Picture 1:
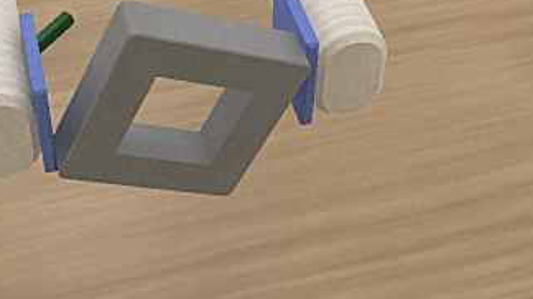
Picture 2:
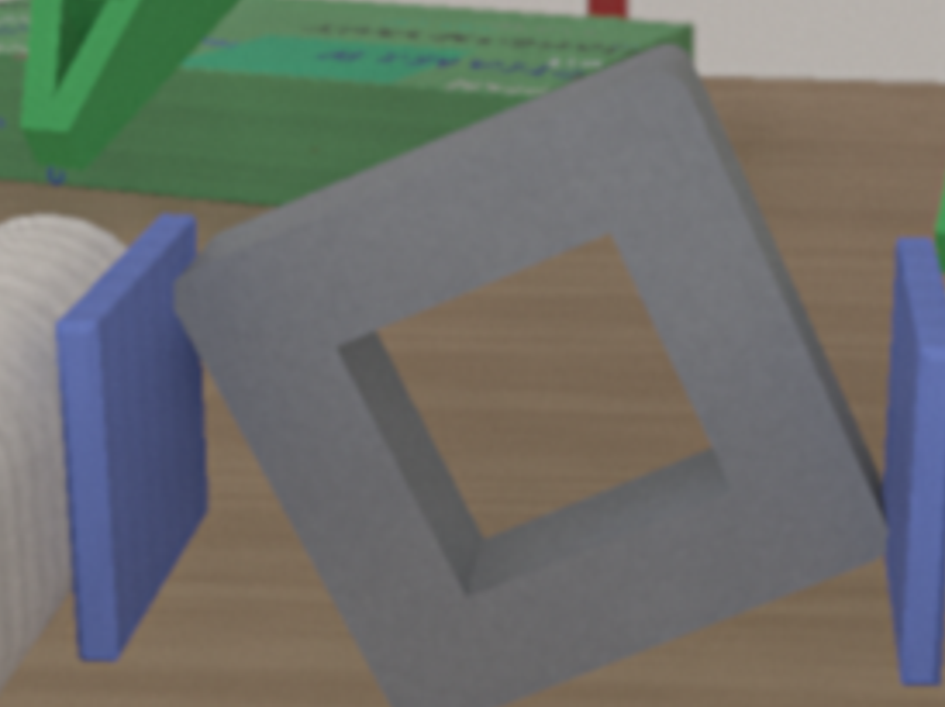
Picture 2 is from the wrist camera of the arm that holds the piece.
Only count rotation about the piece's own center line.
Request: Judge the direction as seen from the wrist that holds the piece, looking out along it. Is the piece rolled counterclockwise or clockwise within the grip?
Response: counterclockwise
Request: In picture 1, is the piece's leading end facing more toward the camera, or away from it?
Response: toward
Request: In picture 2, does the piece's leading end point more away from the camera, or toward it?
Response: away
